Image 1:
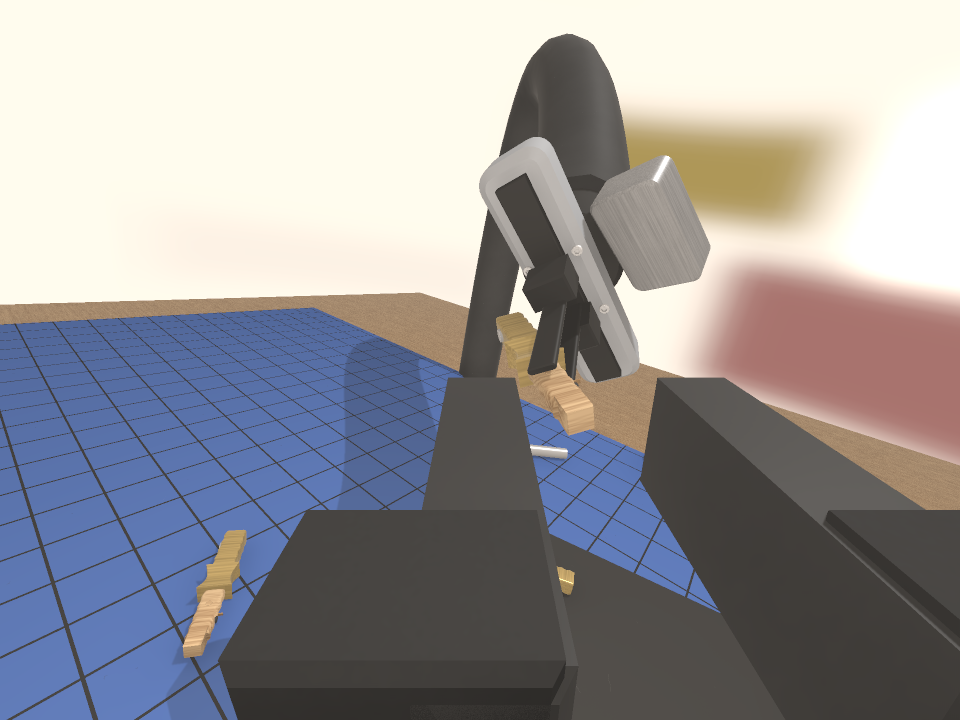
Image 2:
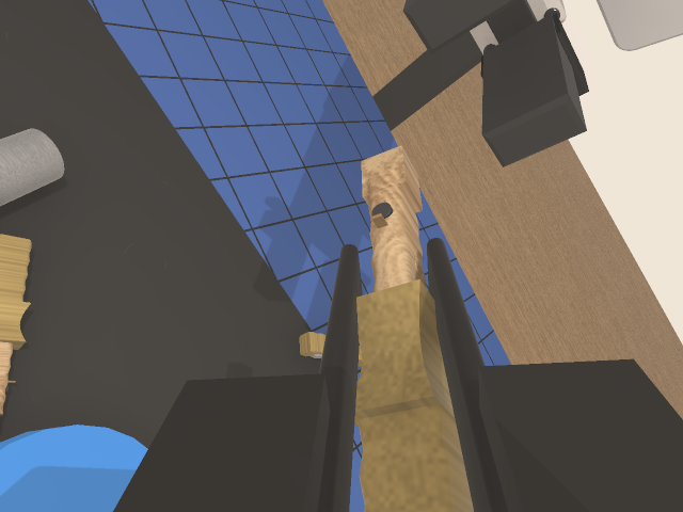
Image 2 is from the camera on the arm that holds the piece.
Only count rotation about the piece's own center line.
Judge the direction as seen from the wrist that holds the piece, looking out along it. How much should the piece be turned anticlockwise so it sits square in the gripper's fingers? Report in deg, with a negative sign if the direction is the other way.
-20

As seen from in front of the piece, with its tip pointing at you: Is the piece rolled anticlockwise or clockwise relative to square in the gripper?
Clockwise

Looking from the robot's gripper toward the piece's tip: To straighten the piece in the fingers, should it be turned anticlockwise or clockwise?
Clockwise

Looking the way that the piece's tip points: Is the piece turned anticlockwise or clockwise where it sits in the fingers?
Anticlockwise
